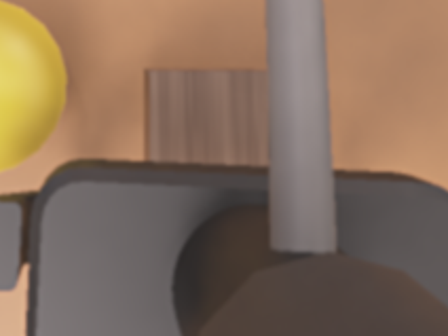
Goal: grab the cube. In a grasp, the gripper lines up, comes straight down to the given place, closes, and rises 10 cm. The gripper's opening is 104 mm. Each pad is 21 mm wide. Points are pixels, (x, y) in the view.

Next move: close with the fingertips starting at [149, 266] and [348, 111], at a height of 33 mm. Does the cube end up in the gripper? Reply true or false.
false
